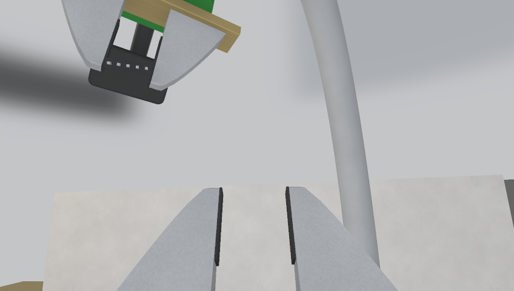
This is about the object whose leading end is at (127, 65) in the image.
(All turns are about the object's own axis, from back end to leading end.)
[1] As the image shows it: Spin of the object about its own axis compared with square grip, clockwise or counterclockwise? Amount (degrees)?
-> Counterclockwise, 12°
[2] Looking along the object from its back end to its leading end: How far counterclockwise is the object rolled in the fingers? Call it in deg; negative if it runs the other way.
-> -12
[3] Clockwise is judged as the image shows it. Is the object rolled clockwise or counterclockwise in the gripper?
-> Counterclockwise
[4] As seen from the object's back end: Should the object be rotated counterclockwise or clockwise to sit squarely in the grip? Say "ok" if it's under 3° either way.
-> Counterclockwise
